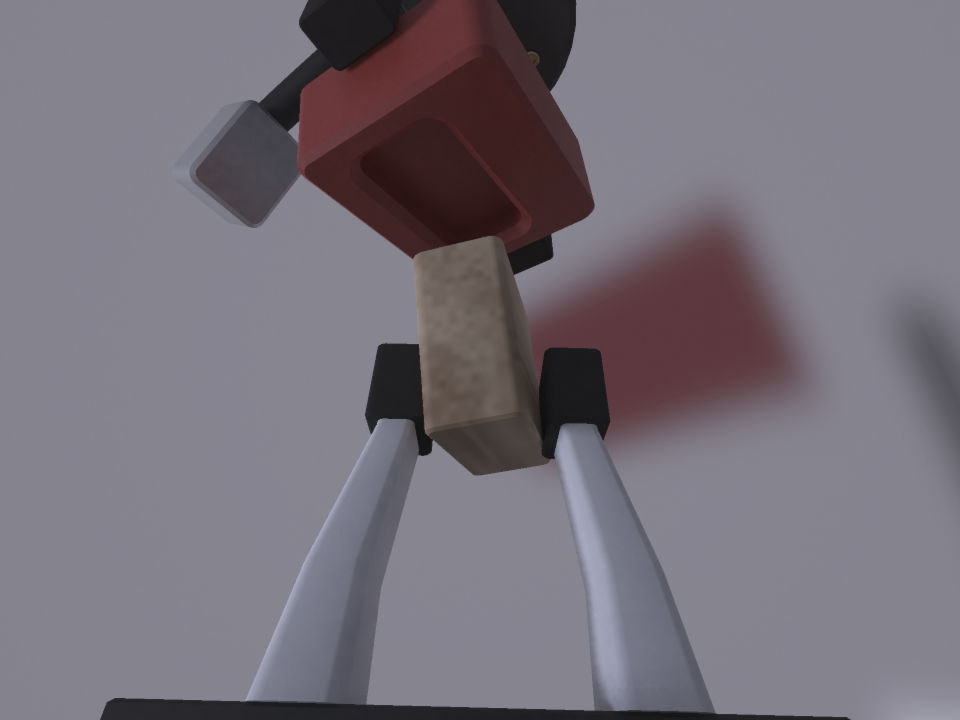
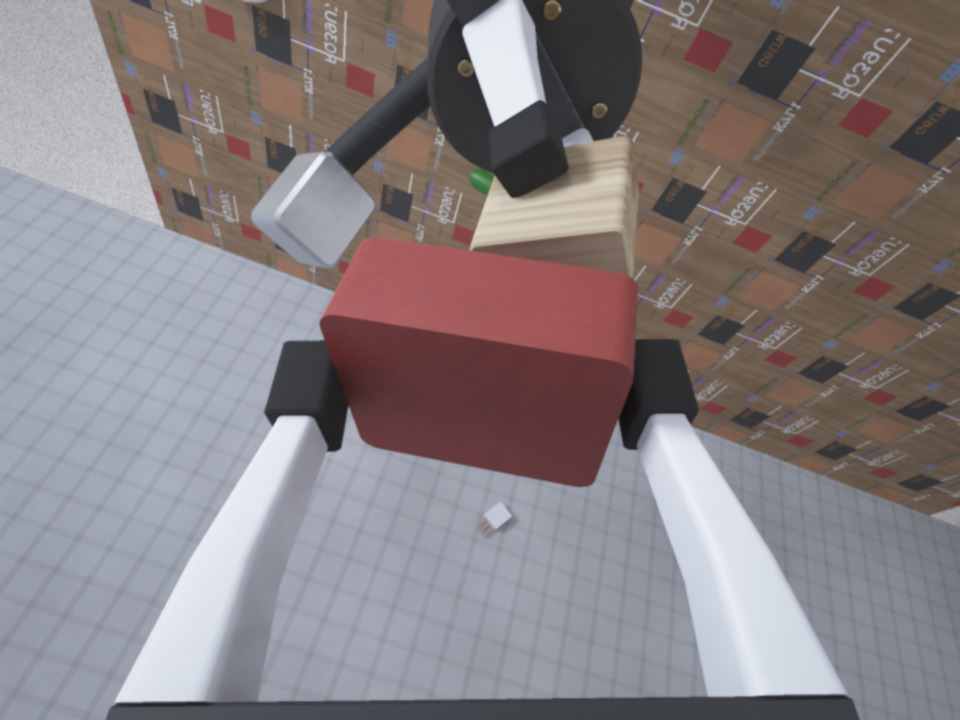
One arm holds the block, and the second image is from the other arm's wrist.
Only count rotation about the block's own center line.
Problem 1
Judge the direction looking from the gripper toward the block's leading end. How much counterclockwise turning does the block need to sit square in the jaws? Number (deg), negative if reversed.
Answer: -13
